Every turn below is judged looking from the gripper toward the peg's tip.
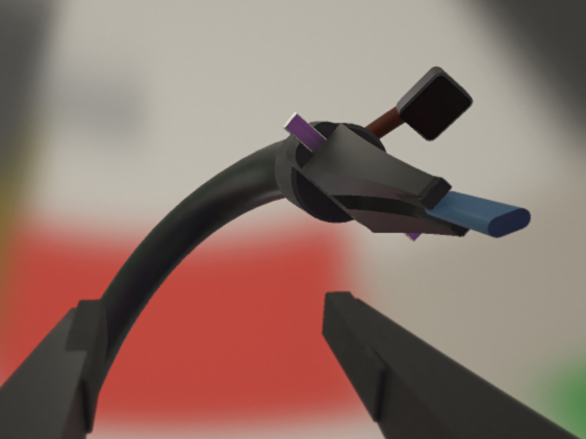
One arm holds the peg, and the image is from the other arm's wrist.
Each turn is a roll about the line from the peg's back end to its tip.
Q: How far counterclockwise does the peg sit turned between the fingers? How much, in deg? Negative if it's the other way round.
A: 28.8
